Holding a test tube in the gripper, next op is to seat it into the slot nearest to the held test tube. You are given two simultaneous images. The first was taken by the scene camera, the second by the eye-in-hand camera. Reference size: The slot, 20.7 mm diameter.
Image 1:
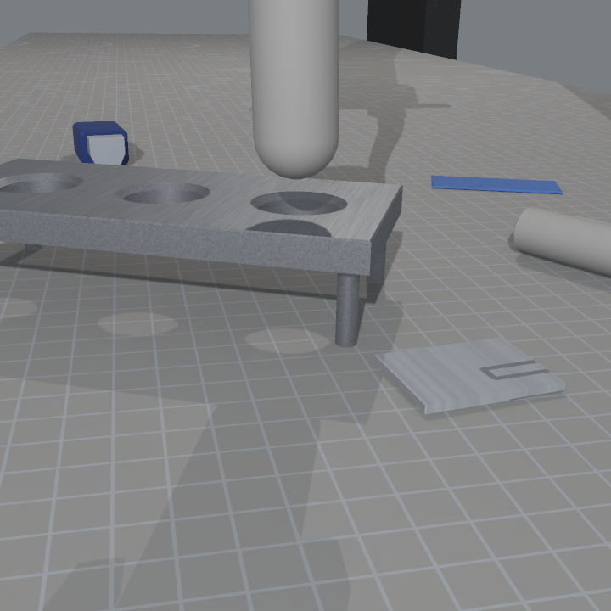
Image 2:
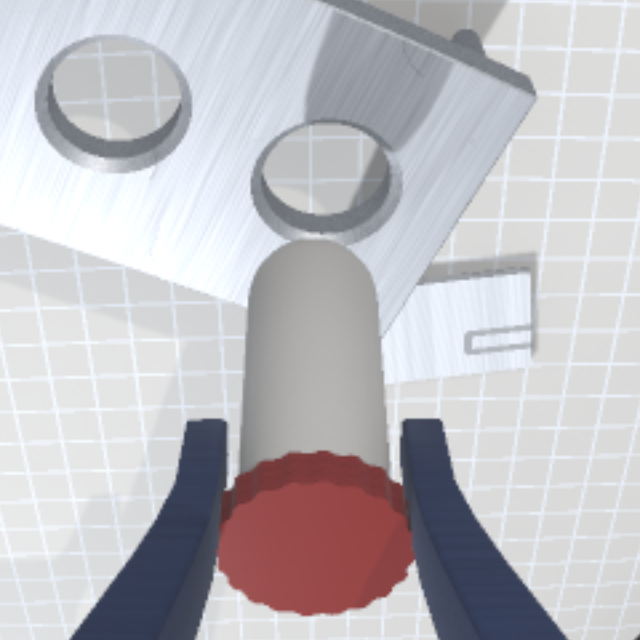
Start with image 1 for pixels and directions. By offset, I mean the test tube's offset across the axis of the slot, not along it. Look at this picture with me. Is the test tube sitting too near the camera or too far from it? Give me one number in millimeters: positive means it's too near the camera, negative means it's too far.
+10.0 mm
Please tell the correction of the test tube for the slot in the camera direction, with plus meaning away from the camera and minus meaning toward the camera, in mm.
+10.0 mm
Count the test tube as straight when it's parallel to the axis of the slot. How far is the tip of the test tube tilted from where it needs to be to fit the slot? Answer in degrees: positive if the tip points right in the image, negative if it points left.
+1.9°
